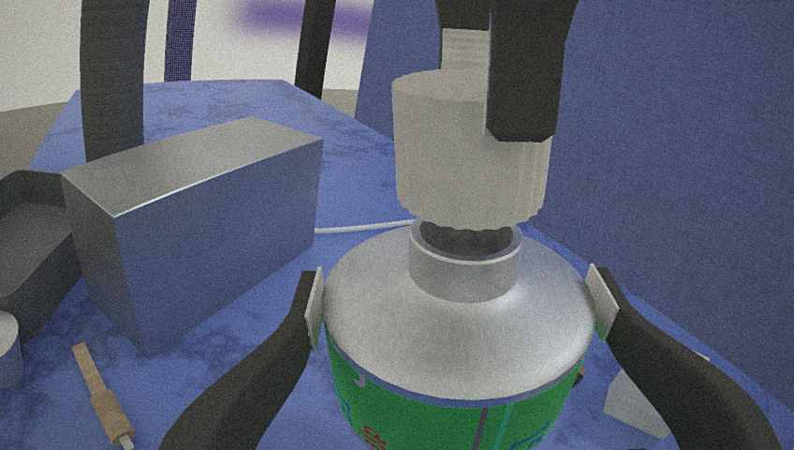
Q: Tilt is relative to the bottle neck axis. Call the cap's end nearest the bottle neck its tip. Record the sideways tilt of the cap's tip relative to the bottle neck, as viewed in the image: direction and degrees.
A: Right, 2°
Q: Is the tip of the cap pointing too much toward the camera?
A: No
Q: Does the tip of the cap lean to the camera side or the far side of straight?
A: It leans to the far side, by 4°.
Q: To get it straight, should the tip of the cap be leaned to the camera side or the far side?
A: Lean it 4° to the camera side.
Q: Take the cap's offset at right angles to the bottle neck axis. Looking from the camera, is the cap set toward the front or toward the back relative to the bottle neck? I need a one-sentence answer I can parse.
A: It is set toward the back.
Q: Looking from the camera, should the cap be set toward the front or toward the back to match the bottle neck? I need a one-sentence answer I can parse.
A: It should be set toward the front.
